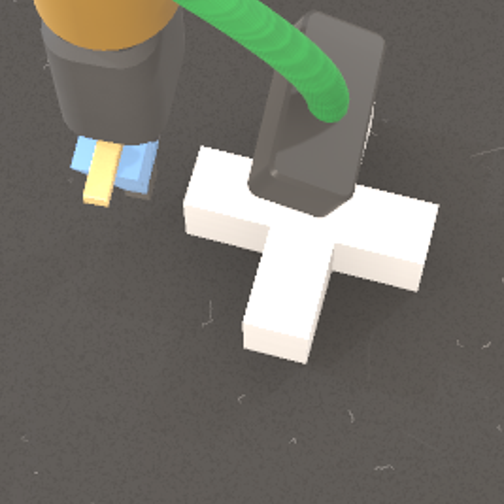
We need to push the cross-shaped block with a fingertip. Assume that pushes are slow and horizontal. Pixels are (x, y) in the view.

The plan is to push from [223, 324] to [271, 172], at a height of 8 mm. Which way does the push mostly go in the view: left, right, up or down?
up

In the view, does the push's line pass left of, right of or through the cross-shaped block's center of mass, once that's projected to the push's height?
Left of it

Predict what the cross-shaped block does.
It slides, and turns clockwise by about 30° (seen from above).
